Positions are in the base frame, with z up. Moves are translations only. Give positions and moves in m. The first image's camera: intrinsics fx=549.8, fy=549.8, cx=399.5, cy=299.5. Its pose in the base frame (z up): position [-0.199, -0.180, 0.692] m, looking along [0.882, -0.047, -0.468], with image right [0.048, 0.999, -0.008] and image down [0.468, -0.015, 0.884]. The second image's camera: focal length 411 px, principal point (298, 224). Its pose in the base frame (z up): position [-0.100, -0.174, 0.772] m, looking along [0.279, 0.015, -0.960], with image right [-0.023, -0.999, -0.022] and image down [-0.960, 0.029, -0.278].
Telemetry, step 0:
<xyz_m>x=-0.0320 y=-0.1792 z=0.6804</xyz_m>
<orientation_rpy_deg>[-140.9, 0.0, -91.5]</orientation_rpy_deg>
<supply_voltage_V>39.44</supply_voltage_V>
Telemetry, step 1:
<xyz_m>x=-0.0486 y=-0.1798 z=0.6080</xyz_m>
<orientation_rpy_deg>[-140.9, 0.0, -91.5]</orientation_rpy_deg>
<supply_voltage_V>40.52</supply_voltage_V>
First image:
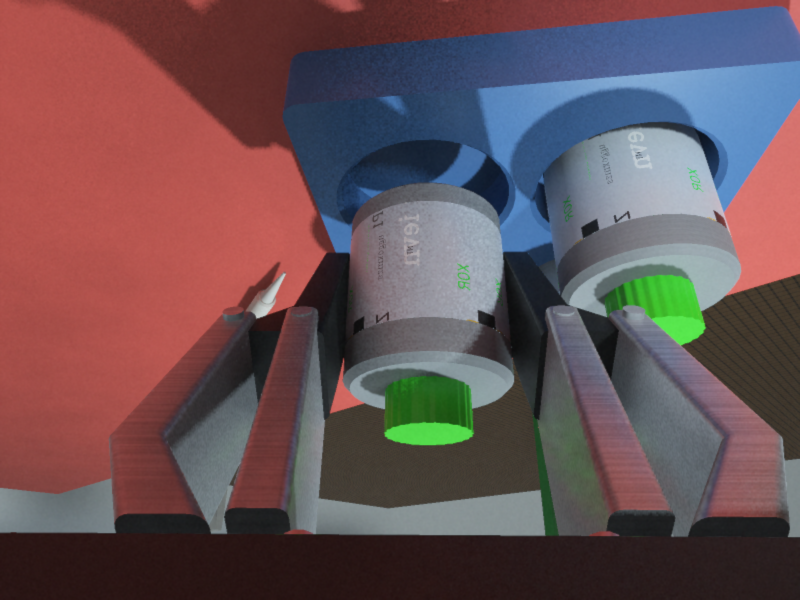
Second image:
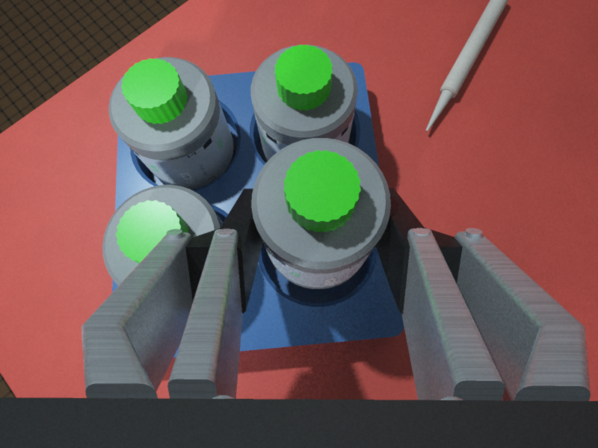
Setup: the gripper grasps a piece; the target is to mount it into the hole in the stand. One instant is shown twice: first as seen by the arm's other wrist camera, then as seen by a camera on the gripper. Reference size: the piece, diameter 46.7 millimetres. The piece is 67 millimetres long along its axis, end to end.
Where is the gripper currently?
x=-0.0486 y=-0.1798 z=0.6080
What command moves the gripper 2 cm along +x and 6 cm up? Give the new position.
x=-0.0286 y=-0.1798 z=0.6680
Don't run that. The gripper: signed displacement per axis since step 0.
x=-0.0166 y=-0.0006 z=-0.0724
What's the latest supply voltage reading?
40.52 V
